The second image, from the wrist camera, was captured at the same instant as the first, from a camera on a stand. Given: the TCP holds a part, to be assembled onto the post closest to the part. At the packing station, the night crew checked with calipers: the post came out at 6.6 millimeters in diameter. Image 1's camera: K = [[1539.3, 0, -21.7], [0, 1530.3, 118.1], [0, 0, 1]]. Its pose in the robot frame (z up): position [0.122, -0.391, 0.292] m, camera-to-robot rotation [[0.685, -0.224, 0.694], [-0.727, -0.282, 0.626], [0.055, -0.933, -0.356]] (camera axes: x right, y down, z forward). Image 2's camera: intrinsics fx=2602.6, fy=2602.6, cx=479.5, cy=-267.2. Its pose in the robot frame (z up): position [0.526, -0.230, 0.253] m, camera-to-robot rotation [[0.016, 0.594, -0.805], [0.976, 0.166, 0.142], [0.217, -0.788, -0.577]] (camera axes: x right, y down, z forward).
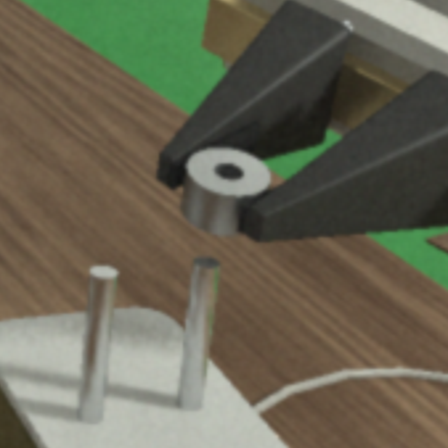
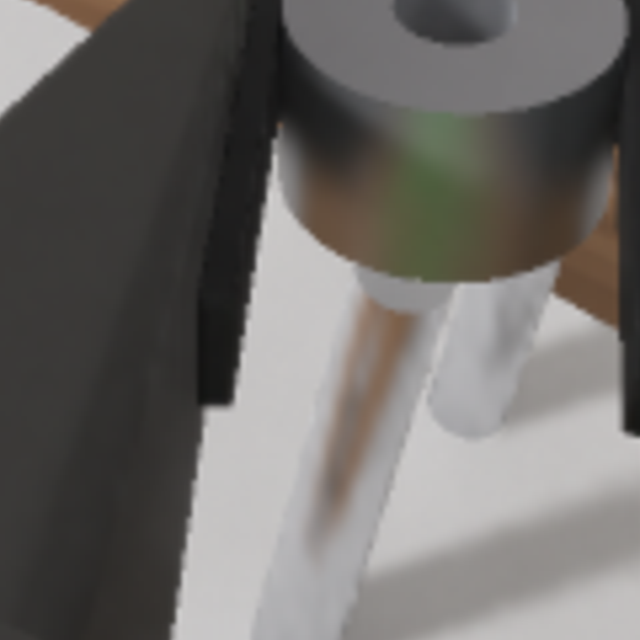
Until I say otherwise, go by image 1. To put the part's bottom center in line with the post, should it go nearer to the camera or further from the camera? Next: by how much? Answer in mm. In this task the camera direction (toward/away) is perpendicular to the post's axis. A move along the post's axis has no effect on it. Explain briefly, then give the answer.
Image 1: bottom at (220,212), post at (206,262)
Image 2: bottom at (443,176), post at (405,272)
Let g be the gap along the axis, d the offset away from image 1's camera, and s the offset to the right in image 1
s ≈ 2.0 mm
In image 1 it looks 12.4 mm out along the axis: 0.9 g + 0.43 d = 12.4
In image 2 it looks 6.1 mm out along the axis: 0.68 g - 0.52 d - 0.51 s = 6.1
Solving: g = 12.5 mm, d = 2.7 mm
Answer: 2.7 mm nearer
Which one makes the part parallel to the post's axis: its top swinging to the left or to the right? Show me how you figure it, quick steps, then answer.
Bottom at (220,212)
10 mm back along its center line: (227,179)
If it were straight, that would be at (225,174)
The difference has a component of 2.5 px to the right
At about 4.23 px/mm, that's 2.5 / 4.23 = 0.6 mm
Its top leans asin(0.6 / 10) = 3° that way, so its bottom points to the left
Answer: Left
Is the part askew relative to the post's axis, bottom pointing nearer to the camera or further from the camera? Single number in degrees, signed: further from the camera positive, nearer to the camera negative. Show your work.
If it were straight, the part would be seen about 67° from end-on
It's seen about 55° from end-on
Its top leans 67 - 55 = 12° nearer to the camera, so its bottom points further from the camera
Answer: 12
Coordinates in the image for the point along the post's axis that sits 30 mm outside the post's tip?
(220,149)
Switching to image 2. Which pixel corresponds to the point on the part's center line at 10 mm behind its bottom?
(453,40)
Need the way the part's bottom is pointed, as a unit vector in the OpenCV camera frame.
[-0.06, 0.88, 0.48]
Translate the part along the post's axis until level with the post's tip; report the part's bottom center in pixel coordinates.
(402,313)
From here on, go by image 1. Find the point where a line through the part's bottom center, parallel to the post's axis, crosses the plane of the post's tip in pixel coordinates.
(215,258)
